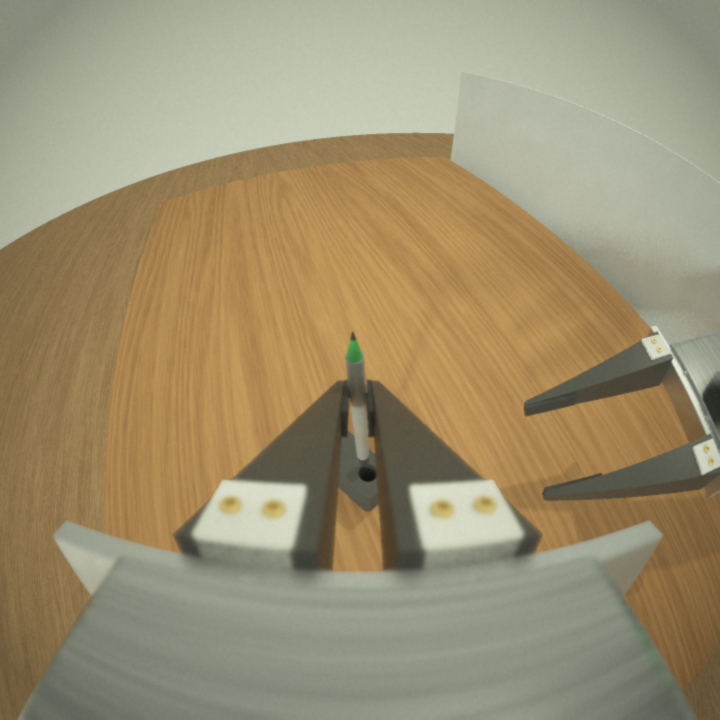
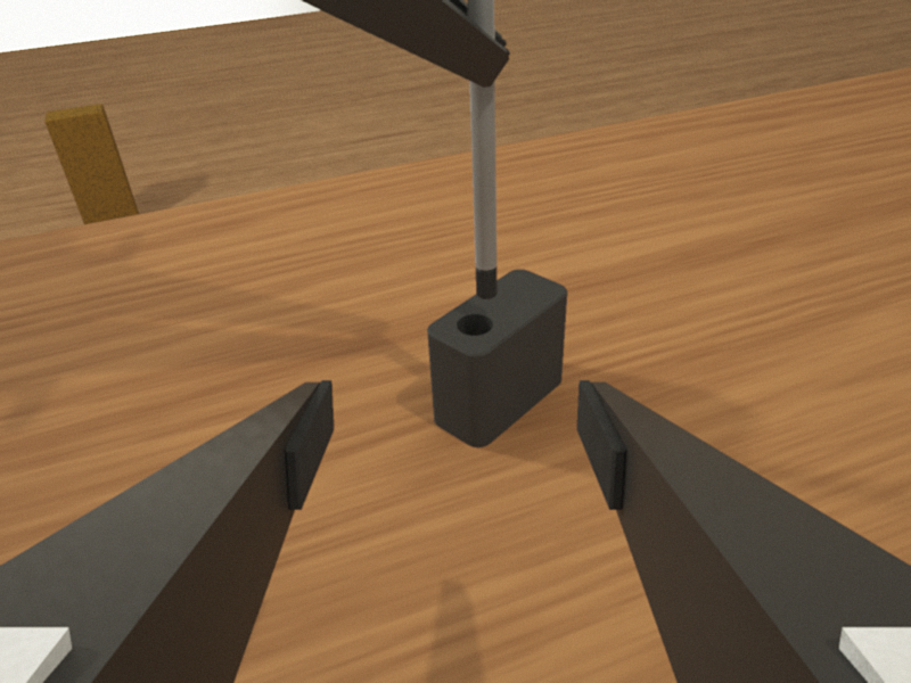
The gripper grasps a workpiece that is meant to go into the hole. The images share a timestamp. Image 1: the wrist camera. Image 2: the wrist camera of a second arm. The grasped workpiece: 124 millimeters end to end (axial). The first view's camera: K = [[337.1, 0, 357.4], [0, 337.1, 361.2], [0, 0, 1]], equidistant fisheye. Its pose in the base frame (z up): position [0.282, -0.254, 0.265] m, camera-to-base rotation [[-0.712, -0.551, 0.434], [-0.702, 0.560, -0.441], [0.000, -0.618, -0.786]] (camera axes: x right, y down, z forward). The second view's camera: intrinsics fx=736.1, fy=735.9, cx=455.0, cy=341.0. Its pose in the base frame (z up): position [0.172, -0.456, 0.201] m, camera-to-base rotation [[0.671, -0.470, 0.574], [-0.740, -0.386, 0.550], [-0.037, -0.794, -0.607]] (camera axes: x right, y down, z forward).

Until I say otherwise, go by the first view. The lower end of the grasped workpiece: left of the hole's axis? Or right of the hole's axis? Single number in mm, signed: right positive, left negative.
-3.5

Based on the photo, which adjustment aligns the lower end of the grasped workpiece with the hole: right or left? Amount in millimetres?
3.5 mm right
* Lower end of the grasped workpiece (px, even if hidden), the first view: (363, 461)

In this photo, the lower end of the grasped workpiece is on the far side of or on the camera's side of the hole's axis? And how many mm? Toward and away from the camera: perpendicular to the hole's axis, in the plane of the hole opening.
4.5 mm to the far side

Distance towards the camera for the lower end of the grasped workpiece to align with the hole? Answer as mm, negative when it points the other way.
4.5
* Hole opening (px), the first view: (367, 473)
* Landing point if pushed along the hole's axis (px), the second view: (487, 318)
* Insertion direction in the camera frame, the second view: [0.04, 0.79, 0.61]
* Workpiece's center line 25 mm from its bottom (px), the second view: (485, 231)
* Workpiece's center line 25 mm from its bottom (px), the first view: (362, 446)
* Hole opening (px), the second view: (474, 324)
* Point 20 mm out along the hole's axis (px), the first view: (368, 462)

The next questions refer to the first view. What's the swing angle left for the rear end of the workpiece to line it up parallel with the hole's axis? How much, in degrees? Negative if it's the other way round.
-3

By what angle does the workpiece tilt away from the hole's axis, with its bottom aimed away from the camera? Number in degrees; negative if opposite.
0

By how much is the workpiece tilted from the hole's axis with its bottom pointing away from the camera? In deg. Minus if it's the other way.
0
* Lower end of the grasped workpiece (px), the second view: (486, 295)
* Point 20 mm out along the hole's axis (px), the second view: (473, 277)
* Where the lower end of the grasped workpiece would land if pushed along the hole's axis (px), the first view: (363, 466)
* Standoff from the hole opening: 10.2 mm
